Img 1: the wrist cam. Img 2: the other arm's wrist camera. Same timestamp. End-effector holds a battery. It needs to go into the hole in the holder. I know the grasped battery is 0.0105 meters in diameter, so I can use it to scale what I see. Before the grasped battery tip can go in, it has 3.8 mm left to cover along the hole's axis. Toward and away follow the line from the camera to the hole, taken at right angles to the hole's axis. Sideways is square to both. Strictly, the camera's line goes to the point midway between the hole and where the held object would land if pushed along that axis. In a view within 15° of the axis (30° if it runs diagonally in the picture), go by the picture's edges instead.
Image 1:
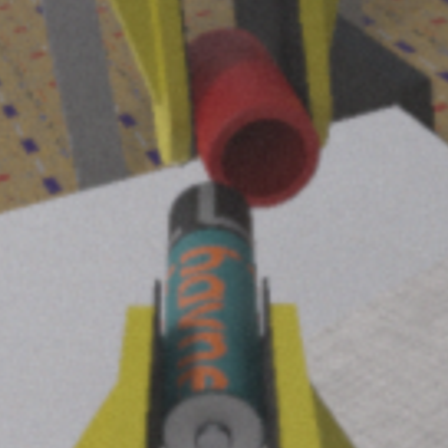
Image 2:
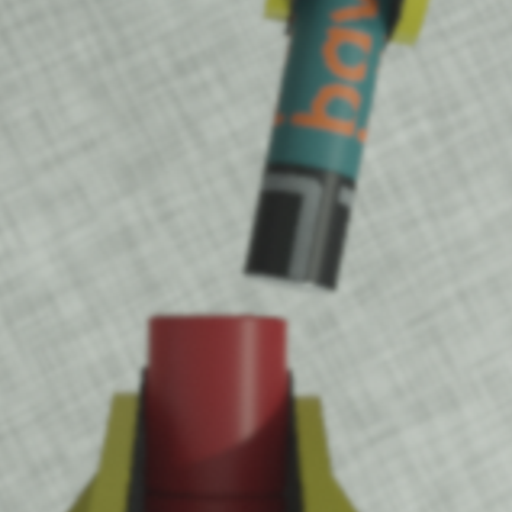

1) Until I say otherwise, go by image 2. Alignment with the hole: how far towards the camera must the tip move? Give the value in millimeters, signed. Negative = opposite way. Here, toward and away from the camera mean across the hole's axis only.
5.8
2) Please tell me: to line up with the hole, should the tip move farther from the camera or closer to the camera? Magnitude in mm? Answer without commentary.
5.8 mm closer
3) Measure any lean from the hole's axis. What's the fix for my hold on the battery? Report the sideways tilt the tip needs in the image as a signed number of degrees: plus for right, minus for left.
10.3°
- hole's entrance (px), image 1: [264, 158]
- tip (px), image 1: [210, 217]
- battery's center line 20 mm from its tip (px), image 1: [211, 302]
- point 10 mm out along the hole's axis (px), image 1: [282, 193]
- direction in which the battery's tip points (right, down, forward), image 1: [0.03, -0.46, 0.89]
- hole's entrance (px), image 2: [217, 316]
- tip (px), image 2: [288, 285]
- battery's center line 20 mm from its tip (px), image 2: [323, 107]
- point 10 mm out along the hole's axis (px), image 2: [219, 221]
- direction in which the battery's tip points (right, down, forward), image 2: [-0.20, 0.98, -0.08]
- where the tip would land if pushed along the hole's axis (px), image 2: [288, 320]
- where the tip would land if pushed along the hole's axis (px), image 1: [205, 203]
